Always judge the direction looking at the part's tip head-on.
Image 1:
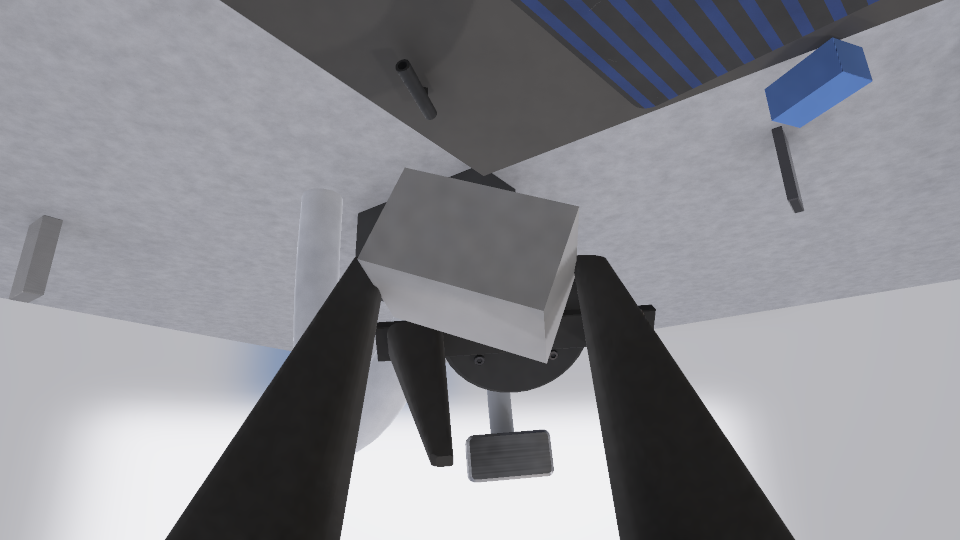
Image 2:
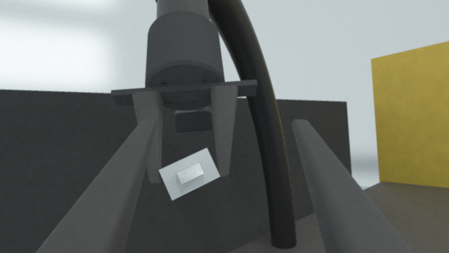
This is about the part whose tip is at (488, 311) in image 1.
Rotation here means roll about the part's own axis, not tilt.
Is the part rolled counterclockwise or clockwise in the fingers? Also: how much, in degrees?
20.3° counterclockwise
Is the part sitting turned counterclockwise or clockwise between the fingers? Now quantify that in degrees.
20.3° counterclockwise
